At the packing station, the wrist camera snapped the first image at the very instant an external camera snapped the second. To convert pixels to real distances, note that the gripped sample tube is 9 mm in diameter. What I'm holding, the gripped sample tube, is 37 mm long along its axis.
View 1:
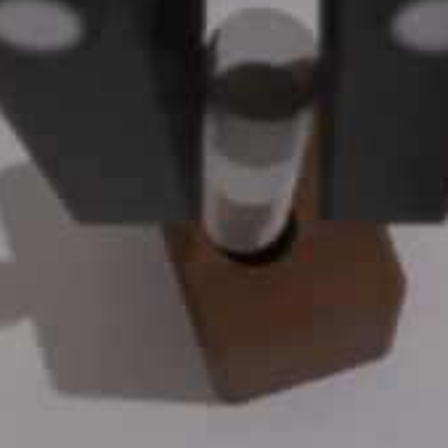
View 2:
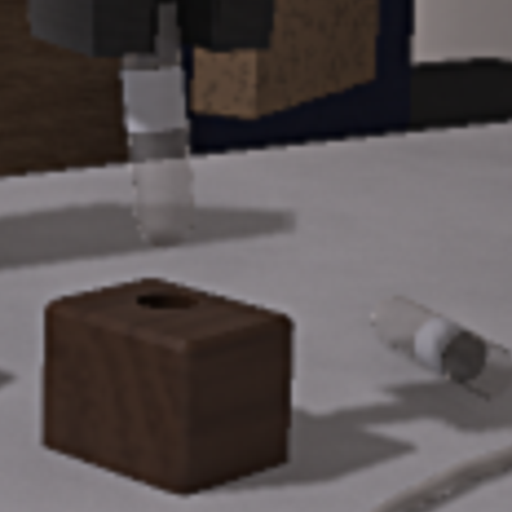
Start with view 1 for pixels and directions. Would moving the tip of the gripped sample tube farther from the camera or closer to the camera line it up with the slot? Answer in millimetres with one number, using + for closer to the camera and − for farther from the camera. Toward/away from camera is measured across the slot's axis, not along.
-2.2
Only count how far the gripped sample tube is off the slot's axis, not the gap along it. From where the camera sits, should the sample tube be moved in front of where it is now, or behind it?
behind
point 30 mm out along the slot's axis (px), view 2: [174, 106]
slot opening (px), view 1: [254, 227]
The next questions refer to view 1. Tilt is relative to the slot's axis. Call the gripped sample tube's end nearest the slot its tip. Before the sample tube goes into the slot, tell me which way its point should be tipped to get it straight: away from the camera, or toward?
Toward
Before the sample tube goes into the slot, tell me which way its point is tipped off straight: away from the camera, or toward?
Away
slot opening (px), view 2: [167, 301]
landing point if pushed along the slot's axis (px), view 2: [166, 296]
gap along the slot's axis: 7.8 mm
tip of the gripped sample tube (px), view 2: [168, 247]
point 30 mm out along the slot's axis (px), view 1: [241, 92]
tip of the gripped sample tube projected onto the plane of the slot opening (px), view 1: [245, 247]
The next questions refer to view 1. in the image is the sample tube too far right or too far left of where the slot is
too far left
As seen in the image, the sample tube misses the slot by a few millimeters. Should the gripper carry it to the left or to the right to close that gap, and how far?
To the right, 1.3 mm
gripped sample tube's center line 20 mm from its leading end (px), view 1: [251, 149]
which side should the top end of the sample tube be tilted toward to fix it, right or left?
left
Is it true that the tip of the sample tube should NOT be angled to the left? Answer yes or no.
yes
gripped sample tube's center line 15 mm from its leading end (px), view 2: [159, 150]
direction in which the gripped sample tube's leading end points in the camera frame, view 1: [-0.10, 0.08, 0.99]
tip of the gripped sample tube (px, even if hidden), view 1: [241, 219]
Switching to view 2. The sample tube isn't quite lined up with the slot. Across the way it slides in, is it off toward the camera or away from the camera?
away
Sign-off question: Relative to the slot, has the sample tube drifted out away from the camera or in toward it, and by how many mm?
Out away from the camera, 2.6 mm
